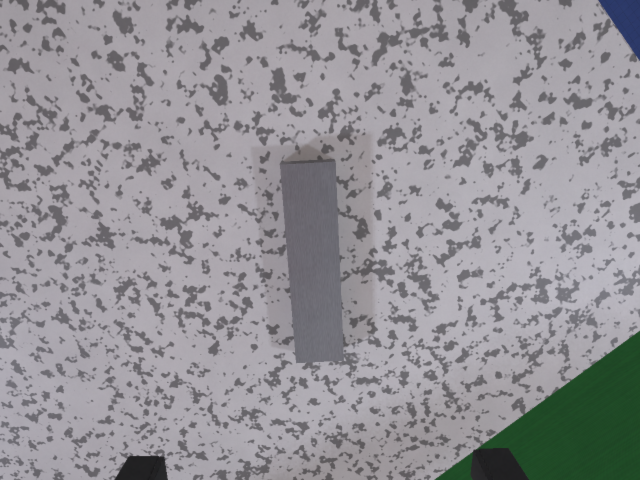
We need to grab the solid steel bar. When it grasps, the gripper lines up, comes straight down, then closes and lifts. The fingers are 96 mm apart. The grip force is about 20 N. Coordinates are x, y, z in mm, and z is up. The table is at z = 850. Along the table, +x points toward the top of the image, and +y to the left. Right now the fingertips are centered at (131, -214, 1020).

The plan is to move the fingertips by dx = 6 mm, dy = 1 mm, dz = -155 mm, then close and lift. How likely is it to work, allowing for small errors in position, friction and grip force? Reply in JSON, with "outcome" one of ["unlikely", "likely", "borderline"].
{"outcome": "borderline"}

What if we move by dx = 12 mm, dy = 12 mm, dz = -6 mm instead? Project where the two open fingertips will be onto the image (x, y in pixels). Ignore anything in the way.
(131, 424) and (431, 418)

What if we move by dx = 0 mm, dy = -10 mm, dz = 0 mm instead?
(197, 468) and (501, 461)

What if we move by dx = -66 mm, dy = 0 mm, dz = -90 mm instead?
(232, 430) and (401, 426)

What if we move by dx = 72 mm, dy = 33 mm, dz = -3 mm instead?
(17, 250) and (374, 243)

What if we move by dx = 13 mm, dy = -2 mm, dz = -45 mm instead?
(204, 352) and (439, 347)

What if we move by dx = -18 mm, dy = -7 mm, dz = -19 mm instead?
(208, 464) and (467, 459)
